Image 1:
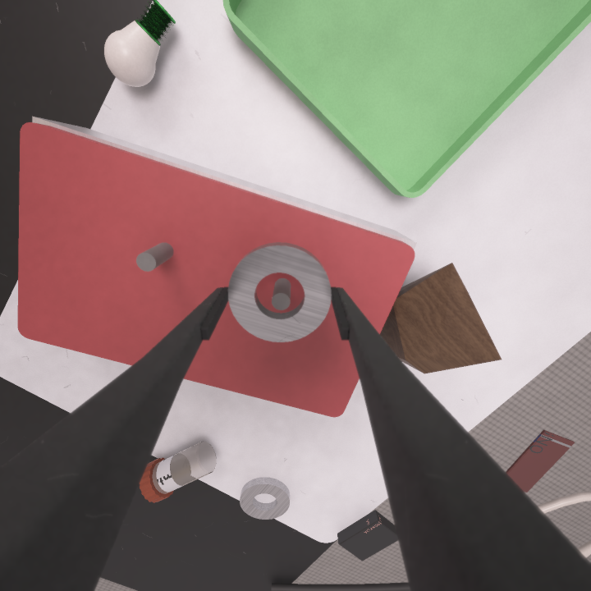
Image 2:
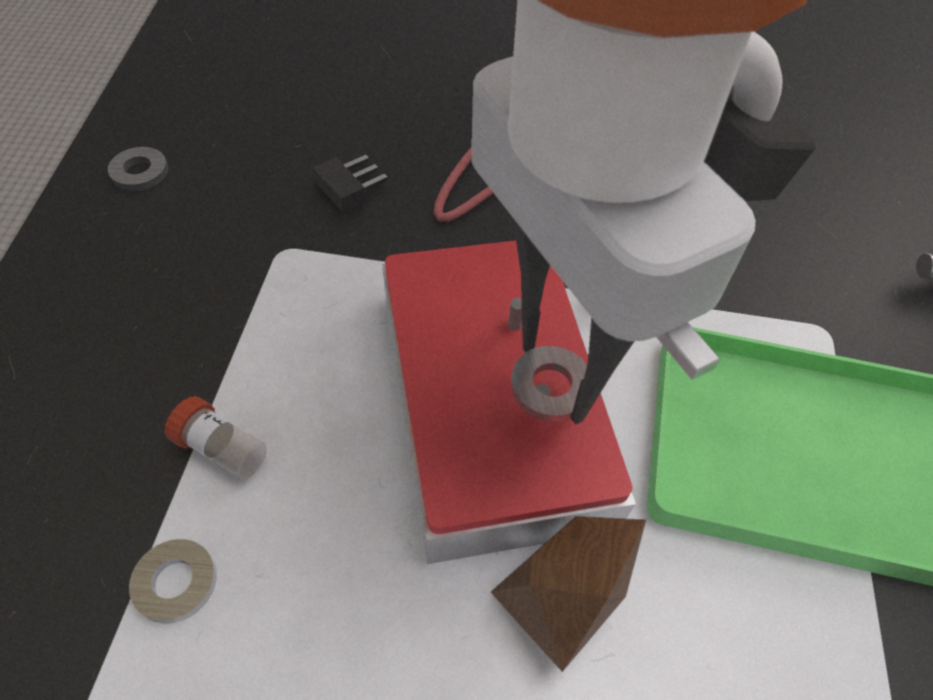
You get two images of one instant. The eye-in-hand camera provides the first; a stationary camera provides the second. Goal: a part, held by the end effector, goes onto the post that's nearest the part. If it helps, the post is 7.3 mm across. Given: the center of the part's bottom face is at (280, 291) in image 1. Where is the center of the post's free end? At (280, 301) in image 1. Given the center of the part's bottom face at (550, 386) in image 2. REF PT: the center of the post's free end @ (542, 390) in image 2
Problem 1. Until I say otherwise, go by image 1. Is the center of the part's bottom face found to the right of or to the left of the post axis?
Left

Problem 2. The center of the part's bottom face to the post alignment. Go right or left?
Right
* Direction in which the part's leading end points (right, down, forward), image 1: [0.00, -0.35, 0.93]
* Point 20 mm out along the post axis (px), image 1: (278, 323)

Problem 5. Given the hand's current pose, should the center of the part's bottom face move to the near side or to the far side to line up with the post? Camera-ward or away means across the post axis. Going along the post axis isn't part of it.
Far side
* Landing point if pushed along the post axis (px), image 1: (280, 290)

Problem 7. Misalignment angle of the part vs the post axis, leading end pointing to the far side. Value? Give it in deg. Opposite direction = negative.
0.0
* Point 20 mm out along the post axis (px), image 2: (548, 367)
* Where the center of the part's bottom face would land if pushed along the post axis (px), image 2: (550, 386)
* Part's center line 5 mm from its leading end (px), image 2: (552, 380)
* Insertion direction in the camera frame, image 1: [0.00, -0.35, 0.93]
